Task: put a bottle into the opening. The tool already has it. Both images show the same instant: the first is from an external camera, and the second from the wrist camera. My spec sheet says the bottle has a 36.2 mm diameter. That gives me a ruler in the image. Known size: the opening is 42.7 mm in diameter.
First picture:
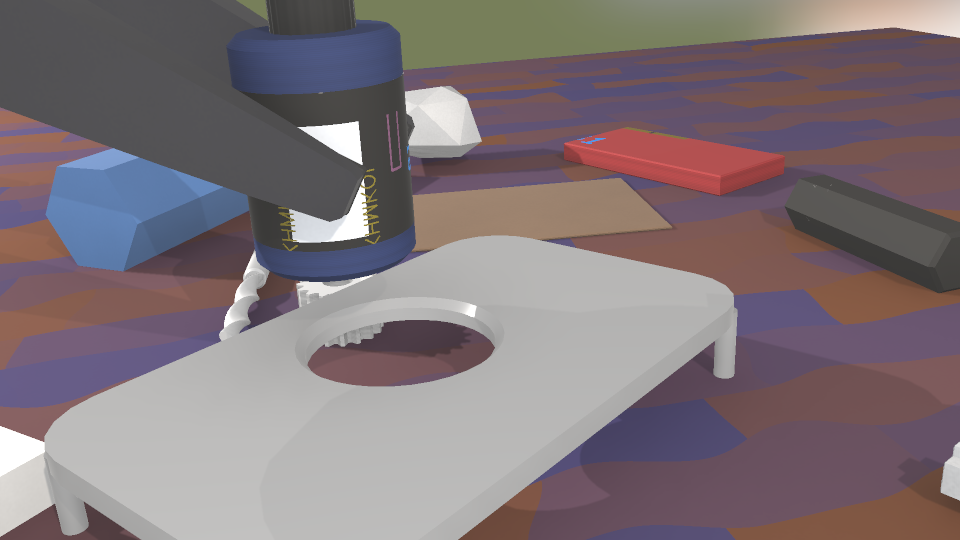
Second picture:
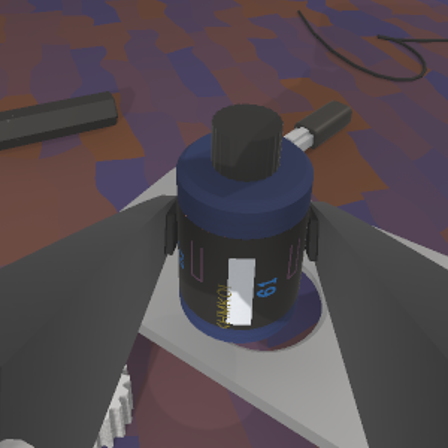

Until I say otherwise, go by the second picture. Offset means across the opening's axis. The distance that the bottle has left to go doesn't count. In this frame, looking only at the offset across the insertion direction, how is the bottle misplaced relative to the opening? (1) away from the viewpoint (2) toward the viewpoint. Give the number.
2

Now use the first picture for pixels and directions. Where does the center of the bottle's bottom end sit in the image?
[337, 255]

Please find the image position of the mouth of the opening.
[400, 337]

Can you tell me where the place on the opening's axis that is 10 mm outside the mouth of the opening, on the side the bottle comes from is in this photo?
[396, 296]

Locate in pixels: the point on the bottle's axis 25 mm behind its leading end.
[326, 148]

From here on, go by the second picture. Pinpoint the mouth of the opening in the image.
[262, 291]

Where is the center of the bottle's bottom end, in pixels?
[238, 294]

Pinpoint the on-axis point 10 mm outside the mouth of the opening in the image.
[263, 270]

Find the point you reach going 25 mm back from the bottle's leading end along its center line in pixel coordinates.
[241, 233]

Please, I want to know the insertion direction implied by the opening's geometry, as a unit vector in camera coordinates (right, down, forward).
[-0.04, 0.88, 0.47]

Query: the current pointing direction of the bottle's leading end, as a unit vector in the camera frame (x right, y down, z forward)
[-0.04, 0.88, 0.47]

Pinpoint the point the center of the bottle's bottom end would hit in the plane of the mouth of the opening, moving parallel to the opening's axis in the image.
[237, 329]

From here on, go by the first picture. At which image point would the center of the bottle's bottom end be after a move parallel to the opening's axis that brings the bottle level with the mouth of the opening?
[344, 320]
